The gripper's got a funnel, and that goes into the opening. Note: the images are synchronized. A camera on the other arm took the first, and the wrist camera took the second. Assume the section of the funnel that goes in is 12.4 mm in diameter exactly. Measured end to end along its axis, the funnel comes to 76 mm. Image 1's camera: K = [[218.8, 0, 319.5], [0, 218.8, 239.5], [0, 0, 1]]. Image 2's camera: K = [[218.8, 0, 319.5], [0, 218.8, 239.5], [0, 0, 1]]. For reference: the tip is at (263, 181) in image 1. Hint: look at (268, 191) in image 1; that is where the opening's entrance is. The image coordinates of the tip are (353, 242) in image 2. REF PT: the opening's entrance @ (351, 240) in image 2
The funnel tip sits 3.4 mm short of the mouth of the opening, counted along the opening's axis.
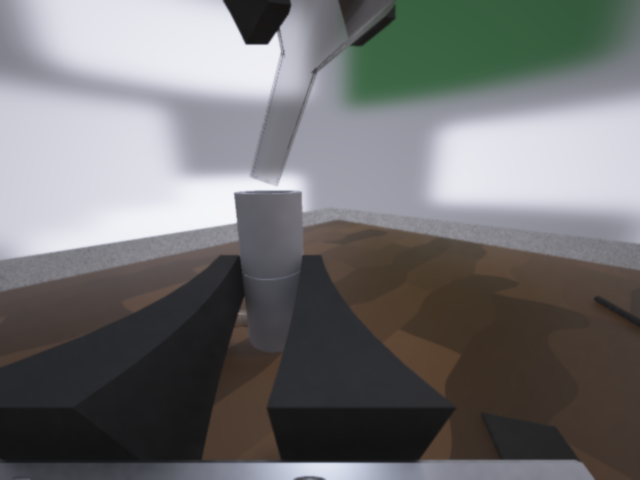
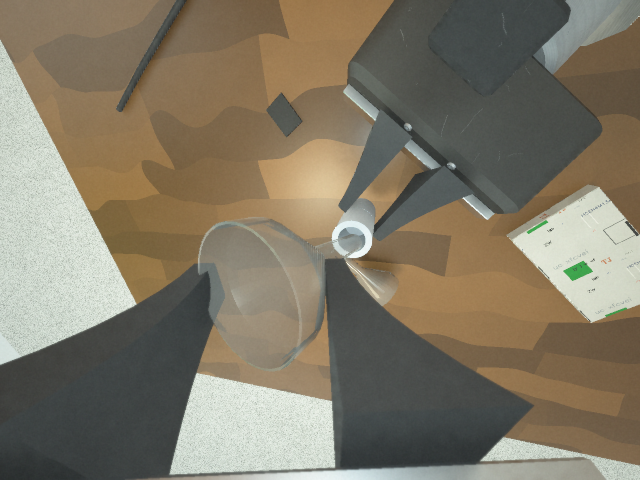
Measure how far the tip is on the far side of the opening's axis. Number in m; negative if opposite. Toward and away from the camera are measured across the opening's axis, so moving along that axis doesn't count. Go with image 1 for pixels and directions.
-0.0009

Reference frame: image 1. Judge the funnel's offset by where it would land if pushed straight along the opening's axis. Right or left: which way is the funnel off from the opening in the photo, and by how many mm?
Left, 1.6 mm

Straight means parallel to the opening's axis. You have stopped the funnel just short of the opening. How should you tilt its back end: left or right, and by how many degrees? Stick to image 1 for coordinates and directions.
Left, 20°

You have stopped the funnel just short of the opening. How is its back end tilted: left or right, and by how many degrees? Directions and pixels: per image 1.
Right, 20°
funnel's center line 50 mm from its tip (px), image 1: (311, 23)
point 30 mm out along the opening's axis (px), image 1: (262, 95)
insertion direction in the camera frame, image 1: [0.00, 0.96, 0.28]
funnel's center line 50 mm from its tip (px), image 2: (297, 269)
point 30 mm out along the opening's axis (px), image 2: (342, 264)
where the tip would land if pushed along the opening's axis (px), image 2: (354, 240)
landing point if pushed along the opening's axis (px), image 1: (264, 191)

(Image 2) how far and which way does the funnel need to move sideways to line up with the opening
1.7 mm left

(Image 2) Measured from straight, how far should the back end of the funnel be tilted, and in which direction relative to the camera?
4°, away from the camera
